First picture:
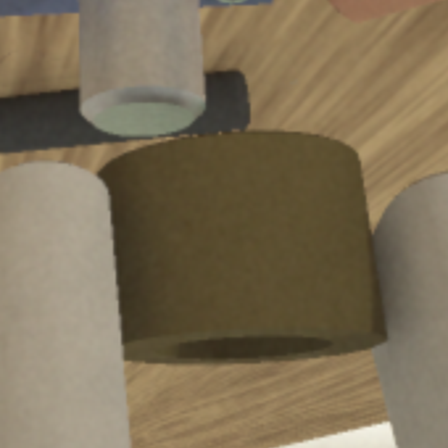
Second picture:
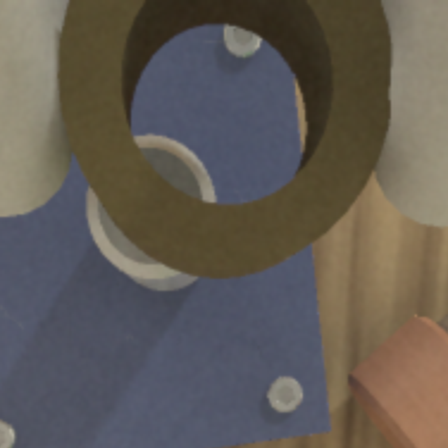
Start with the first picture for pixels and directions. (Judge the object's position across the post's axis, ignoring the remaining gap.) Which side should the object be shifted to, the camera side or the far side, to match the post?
The far side, 4 mm.

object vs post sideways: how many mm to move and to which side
8 mm, left

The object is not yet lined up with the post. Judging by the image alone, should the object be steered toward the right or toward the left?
Toward the left

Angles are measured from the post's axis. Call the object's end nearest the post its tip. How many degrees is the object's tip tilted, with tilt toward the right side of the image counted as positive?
-2°

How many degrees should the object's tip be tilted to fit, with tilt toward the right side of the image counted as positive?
2°

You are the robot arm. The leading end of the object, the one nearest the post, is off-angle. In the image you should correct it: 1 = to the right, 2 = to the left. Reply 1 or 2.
1
